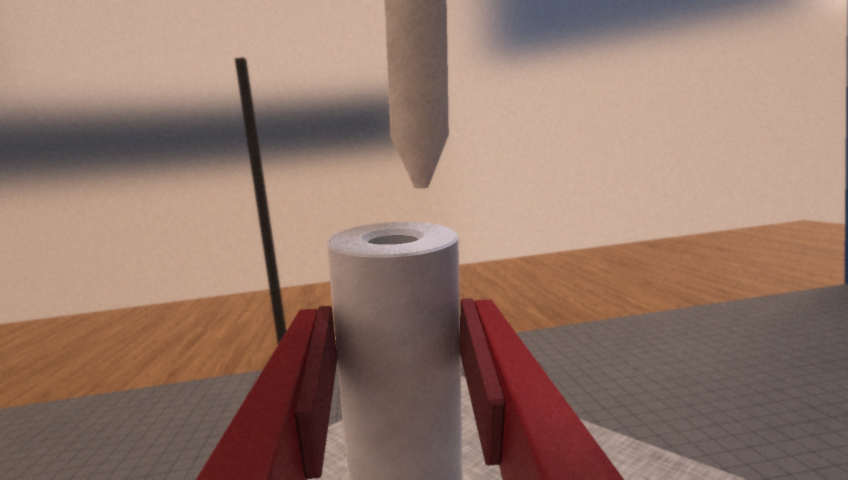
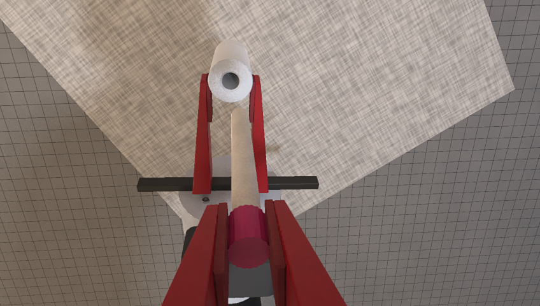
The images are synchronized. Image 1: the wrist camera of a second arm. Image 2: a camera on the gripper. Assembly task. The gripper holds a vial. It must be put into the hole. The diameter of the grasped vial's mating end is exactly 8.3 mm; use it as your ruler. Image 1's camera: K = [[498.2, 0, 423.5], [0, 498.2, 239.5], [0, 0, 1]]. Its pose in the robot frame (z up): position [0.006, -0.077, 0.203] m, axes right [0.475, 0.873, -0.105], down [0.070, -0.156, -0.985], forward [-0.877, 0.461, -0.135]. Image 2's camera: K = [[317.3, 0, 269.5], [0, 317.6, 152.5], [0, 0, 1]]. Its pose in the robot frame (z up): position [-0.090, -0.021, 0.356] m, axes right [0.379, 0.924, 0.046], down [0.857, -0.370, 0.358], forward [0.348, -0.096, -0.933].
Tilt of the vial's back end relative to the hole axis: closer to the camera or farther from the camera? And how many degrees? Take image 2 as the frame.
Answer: 0.3 degrees closer

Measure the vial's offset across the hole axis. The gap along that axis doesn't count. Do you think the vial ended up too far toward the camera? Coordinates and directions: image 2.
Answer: No

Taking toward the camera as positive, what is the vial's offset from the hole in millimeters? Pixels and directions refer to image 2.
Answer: -11 mm
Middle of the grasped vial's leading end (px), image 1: [421, 187]
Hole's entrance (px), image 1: [392, 236]
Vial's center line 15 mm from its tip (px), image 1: [418, 80]
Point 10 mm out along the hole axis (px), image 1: [389, 178]
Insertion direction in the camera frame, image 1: [0.04, 0.97, 0.26]
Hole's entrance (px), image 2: [230, 81]
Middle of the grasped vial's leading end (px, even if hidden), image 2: [239, 110]
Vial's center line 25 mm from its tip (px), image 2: [241, 130]
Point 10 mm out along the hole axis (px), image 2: [230, 87]
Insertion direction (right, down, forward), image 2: [-0.10, -0.48, 0.87]
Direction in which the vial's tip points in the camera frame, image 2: [-0.11, -0.47, 0.87]
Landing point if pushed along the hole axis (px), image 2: [239, 103]
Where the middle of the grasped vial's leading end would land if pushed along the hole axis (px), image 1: [423, 253]

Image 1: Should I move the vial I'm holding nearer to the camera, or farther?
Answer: I should move it farther.

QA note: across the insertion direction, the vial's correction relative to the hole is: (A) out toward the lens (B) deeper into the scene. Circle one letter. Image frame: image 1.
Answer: B
